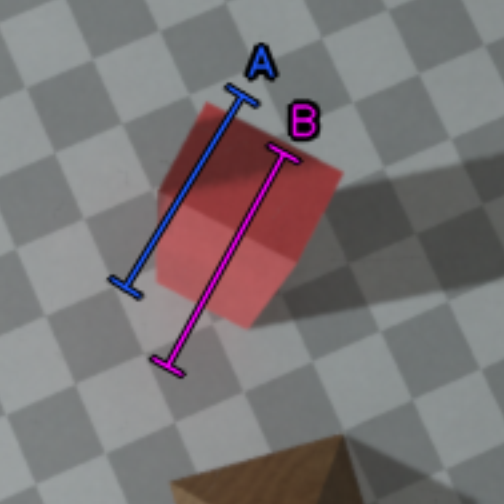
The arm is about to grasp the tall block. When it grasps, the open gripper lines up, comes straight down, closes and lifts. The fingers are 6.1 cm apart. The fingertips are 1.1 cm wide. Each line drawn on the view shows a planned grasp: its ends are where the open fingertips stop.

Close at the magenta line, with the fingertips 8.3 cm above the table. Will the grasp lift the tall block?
Yes
